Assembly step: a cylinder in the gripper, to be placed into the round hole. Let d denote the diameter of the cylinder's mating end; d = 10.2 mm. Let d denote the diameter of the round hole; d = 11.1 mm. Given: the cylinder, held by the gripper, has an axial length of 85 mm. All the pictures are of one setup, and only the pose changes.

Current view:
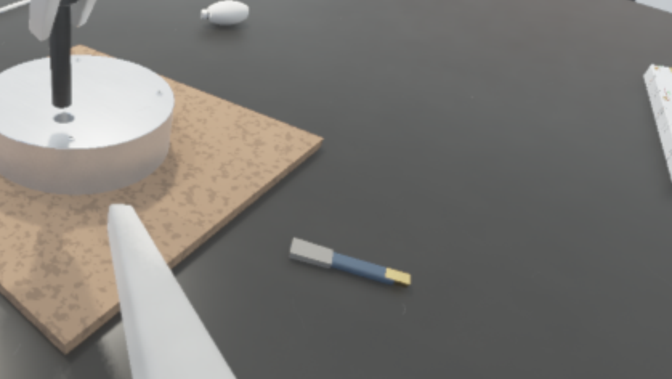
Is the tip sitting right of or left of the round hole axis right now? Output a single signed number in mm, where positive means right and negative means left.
-0.9
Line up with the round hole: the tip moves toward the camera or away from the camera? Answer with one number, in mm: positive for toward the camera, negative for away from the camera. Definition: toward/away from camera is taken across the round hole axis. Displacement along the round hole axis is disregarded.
-8.2
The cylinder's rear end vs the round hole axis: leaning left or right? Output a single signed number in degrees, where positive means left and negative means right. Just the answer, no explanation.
0
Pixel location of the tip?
(61, 104)

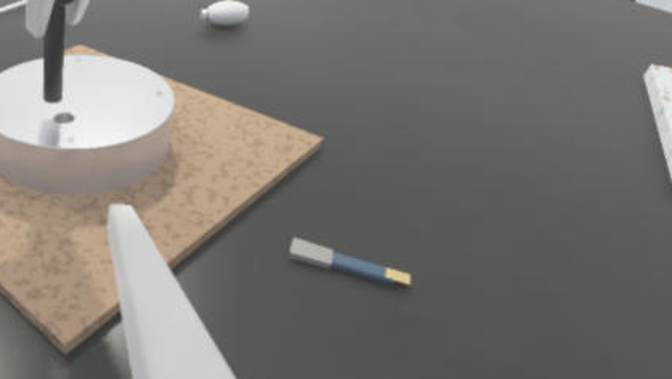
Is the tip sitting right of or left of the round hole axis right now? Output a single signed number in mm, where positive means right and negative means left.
-5.5
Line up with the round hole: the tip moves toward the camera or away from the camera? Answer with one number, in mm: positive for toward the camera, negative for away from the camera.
2.8
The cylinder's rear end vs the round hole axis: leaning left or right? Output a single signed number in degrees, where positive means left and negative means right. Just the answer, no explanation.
-3
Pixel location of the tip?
(52, 99)

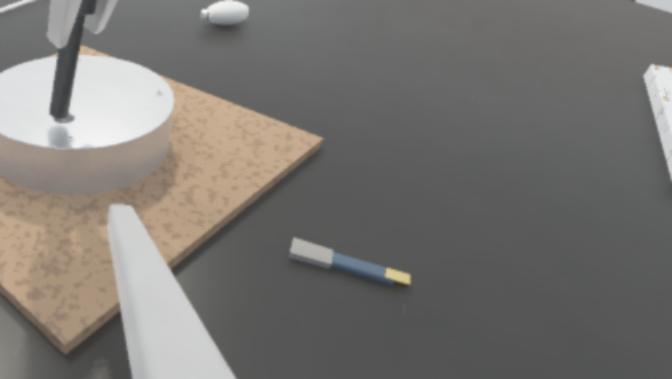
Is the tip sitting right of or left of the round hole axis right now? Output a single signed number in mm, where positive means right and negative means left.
-2.8
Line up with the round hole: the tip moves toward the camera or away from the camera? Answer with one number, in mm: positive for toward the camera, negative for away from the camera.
-7.8
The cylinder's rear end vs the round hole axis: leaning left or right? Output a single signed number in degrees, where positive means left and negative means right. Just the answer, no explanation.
-10
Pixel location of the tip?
(58, 115)
